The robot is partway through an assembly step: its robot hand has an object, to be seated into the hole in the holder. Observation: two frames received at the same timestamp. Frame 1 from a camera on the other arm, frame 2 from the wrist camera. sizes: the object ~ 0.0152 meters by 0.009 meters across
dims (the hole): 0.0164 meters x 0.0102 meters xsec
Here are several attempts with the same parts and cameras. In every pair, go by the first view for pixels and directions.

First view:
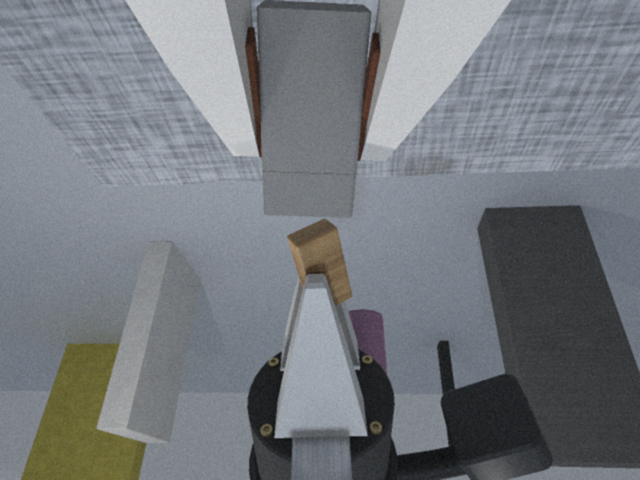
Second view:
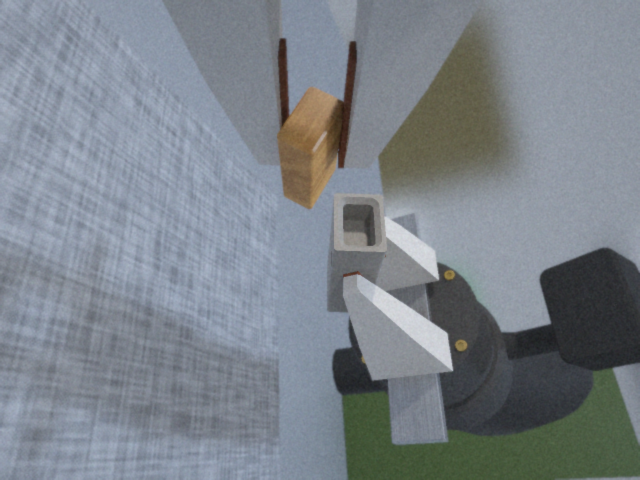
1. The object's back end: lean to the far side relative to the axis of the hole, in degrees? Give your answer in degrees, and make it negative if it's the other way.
0
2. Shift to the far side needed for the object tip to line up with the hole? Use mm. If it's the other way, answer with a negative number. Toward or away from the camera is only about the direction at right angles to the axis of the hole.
-16.1
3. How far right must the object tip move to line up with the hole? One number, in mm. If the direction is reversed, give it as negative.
-1.1
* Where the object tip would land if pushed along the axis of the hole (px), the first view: (313, 176)
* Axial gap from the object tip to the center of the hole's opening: 19.5 mm

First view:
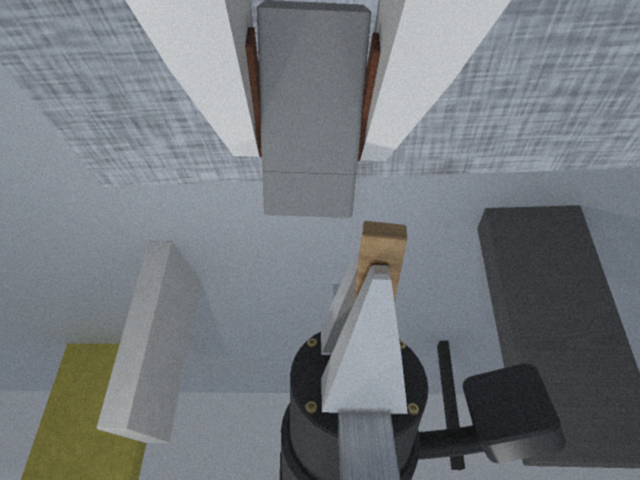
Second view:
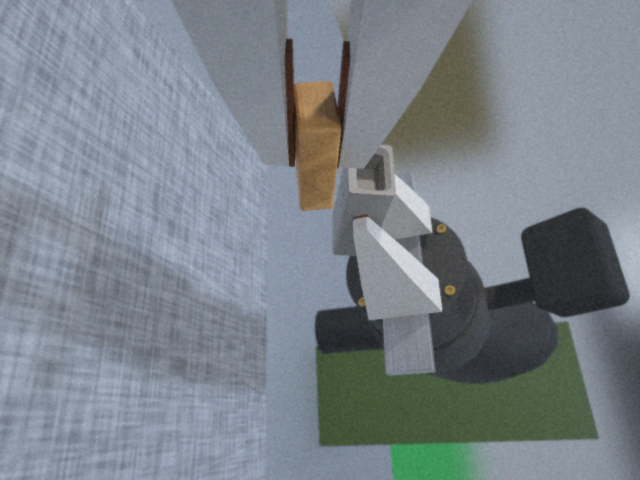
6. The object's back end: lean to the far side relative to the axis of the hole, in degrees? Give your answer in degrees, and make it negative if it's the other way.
4
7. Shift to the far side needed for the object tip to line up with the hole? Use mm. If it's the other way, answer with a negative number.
-24.5
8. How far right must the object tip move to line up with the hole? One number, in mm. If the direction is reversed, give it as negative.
-23.6
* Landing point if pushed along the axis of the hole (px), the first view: (393, 171)
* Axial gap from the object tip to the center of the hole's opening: 21.2 mm
